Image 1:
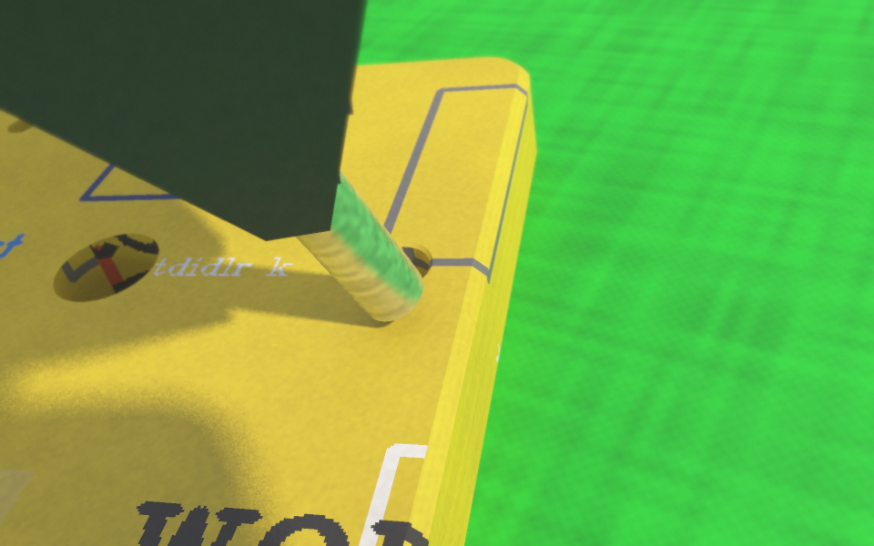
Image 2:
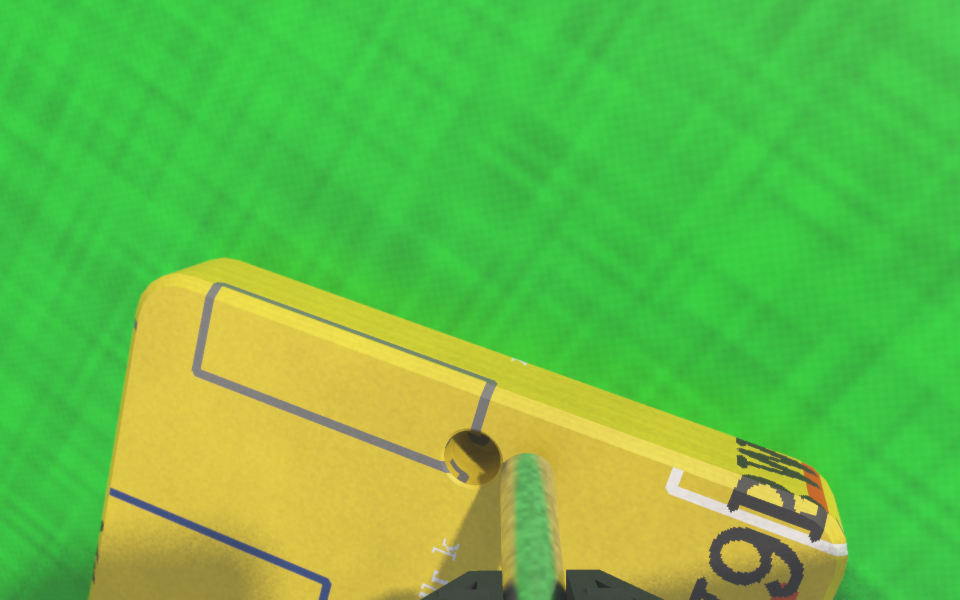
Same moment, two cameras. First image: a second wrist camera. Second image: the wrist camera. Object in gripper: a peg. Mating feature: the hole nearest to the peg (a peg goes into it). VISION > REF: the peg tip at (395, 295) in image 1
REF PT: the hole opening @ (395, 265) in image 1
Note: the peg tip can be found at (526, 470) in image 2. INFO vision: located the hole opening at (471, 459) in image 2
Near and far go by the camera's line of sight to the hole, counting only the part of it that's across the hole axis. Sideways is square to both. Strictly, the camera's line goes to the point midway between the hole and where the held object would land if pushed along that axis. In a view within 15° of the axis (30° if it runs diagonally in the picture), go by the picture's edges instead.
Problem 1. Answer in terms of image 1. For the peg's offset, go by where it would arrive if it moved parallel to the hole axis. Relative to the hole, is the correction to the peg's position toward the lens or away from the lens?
Away from the lens
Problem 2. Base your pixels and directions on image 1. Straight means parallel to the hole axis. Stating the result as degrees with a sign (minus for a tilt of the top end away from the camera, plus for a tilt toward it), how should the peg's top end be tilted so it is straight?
-13°
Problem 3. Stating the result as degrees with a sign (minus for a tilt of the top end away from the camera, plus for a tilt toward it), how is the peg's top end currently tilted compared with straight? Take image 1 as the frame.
+13°
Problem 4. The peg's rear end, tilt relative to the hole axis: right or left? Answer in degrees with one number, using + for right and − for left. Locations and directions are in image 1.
-16
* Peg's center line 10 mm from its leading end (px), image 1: (352, 244)
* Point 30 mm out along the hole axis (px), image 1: (331, 15)
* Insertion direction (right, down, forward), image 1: [0.16, 0.76, 0.63]
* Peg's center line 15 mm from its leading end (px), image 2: (531, 553)
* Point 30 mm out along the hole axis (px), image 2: (394, 573)
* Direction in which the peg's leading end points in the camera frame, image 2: [0.00, -0.47, 0.88]
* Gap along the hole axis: 2.2 mm
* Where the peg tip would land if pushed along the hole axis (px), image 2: (529, 464)
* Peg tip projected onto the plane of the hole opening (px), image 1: (399, 311)
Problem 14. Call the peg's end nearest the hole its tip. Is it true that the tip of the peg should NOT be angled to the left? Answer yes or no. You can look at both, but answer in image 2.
yes
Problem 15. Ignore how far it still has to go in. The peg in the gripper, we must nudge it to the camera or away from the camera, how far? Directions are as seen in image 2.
Away from the camera, 3.9 mm.
